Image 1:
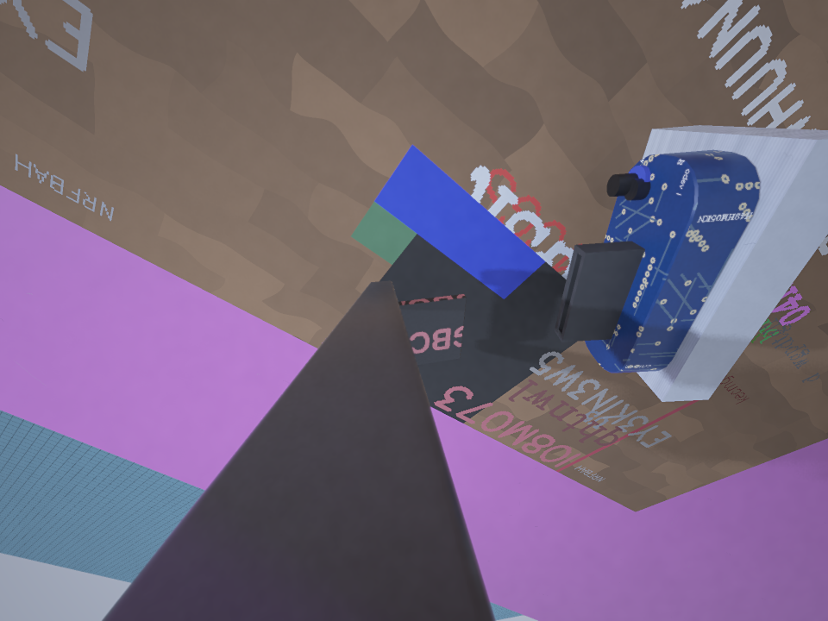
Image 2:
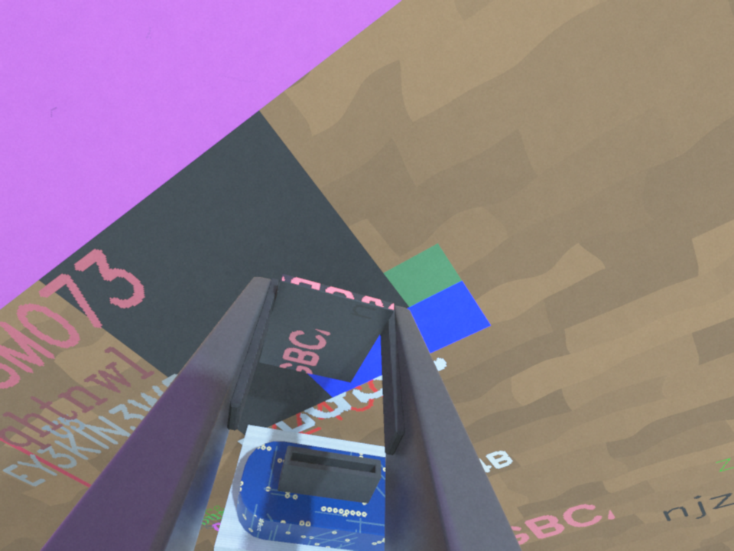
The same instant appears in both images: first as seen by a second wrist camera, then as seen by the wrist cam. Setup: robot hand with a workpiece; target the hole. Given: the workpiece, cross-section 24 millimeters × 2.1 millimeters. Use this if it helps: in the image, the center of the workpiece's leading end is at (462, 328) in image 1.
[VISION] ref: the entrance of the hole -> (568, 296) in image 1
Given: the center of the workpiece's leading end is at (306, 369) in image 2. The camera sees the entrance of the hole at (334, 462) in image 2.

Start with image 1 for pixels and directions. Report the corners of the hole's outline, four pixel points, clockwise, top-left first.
(576, 253), (580, 256), (560, 334), (557, 329)

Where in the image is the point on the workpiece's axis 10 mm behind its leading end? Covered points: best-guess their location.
(432, 332)

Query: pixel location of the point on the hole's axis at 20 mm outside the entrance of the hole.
(493, 301)

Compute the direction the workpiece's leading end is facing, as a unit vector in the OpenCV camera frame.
[0.98, -0.12, 0.18]

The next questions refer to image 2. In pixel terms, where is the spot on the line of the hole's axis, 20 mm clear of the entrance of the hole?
(350, 418)

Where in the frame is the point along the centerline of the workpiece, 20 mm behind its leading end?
(325, 325)

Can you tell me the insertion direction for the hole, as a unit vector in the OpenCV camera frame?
[-0.25, 0.80, 0.54]

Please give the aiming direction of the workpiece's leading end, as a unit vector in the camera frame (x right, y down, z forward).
[-0.31, 0.65, 0.69]

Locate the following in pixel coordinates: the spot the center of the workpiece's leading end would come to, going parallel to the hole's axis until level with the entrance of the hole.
(289, 433)

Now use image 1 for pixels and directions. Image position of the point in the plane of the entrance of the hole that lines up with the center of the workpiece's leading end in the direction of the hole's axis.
(549, 323)

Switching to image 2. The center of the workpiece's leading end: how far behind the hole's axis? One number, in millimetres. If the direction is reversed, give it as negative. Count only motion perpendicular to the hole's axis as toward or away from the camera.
4.4

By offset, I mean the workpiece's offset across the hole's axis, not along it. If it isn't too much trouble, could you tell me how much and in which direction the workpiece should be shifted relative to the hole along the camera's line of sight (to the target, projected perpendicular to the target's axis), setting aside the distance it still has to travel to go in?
4.4 mm toward the camera

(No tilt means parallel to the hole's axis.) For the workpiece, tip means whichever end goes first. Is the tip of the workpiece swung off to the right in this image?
No.

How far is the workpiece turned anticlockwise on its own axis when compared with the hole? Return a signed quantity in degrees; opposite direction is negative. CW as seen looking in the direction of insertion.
0

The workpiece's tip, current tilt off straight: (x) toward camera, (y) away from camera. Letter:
y

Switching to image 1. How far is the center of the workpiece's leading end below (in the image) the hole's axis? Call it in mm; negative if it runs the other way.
7.3

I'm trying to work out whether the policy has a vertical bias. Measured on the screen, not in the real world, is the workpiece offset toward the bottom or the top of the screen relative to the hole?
Bottom
